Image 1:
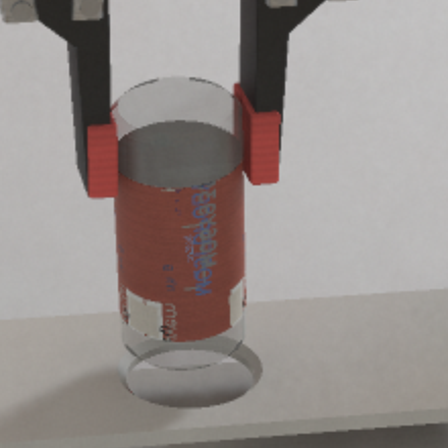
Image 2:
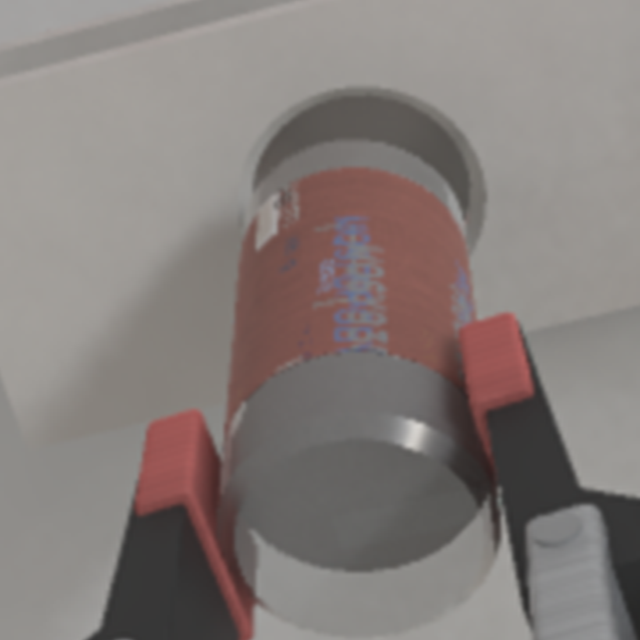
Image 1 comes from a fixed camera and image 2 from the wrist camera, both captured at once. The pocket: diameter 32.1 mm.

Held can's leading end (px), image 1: (183,337)
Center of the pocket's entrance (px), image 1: (189,369)
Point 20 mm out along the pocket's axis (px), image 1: (189,298)
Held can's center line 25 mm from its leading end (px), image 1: (180,252)
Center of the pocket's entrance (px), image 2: (361,203)
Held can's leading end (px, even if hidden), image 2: (353,231)
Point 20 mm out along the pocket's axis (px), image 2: (365,263)
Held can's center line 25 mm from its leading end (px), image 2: (355,329)
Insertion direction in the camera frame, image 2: [0.02, -0.35, 0.94]
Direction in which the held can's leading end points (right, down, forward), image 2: [0.03, -0.43, 0.90]
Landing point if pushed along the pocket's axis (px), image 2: (351,204)
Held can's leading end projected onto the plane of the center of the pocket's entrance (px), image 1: (184,369)
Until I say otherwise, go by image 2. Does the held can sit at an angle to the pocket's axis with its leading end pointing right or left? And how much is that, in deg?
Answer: 1° right
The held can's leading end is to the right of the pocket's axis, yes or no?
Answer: No
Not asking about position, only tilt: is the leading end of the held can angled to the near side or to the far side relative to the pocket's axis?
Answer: Near side
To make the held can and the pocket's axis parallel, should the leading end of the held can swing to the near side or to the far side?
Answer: Far side
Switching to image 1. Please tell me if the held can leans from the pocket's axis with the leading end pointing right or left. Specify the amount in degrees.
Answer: 1° right
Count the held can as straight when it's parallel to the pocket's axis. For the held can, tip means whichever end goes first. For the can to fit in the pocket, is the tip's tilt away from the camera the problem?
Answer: Yes
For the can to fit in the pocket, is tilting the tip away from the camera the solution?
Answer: No
